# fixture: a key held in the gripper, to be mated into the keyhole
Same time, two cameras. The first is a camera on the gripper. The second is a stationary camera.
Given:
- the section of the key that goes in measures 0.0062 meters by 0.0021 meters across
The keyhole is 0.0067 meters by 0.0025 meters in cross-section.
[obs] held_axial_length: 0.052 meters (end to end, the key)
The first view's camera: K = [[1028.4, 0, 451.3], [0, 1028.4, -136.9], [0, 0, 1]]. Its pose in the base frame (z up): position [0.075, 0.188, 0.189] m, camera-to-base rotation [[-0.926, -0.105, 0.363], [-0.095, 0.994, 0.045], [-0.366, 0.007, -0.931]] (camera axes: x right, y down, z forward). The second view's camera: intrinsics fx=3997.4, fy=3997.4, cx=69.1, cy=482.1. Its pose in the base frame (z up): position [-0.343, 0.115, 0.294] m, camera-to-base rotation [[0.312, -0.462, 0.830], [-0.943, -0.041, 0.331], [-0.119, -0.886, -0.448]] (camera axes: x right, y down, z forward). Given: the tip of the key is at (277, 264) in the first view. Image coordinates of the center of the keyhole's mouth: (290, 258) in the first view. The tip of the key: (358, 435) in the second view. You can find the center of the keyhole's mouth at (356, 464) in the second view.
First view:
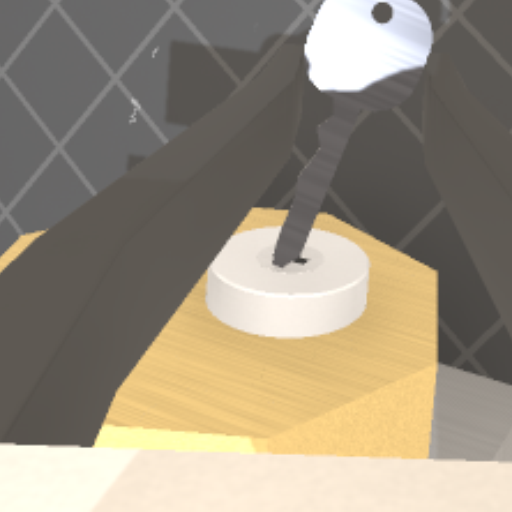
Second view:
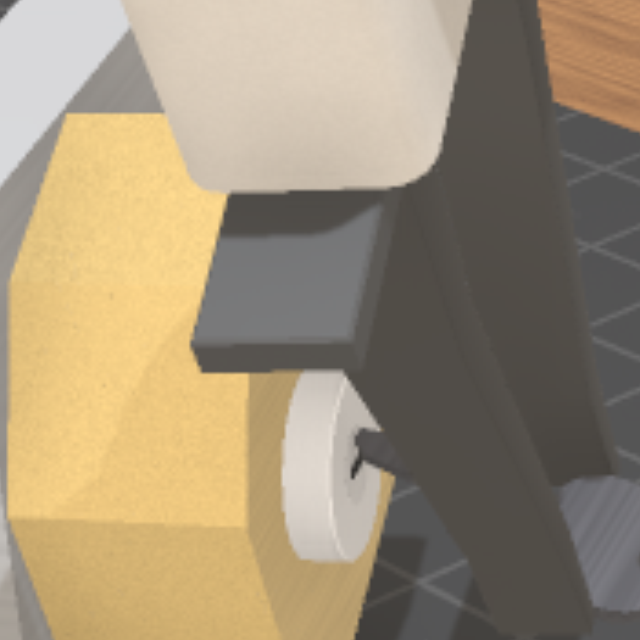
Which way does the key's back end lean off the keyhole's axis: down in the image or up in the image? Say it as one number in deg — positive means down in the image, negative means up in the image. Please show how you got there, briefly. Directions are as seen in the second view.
Tip at (358, 435)
30 mm back along its center line: (540, 517)
If it were straight, that would be at (558, 443)
The difference has a component of 74.4 px down in the image
At about 6.9 px/mm, that's 74.4 / 6.9 = 10.8 mm
Its back end leans asin(10.8 / 30) = 21° that way, so its tip points up in the image
=> 21
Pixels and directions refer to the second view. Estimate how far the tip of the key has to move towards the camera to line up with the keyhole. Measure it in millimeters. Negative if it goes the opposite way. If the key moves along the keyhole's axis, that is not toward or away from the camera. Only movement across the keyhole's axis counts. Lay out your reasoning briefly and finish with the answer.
The second view: tip at (358, 435), keyhole at (356, 464)
The first view: tip at (277, 264), keyhole at (290, 258)
Let g be the gap along the axis, d the offset away from the second view's camera, and s the offset downward in the second view
s ≈ -4.3 mm
In the second view it looks 0.0 mm out along the axis: 0.96 g + 0.26 d = 0.0
In the first view it looks -2.2 mm across the axis (right is positive): -0.56 d + 0.83 s = -2.2
Solving: g = 0.7 mm, d = -2.4 mm
=> -2.4
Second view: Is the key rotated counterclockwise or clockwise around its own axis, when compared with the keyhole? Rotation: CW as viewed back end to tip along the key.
Counterclockwise
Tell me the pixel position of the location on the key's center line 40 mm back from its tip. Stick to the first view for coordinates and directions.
(365, 52)
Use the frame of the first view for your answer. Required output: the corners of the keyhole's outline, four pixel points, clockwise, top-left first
(271, 256), (278, 251), (310, 260), (303, 265)
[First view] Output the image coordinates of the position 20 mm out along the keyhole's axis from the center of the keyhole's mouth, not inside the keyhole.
(300, 149)
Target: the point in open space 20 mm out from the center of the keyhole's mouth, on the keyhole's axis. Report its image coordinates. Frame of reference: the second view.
(489, 470)
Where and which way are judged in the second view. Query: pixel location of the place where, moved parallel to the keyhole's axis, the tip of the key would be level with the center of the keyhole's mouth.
(353, 435)
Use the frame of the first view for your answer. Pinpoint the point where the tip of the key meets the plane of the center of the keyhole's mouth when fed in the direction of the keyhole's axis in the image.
(277, 268)
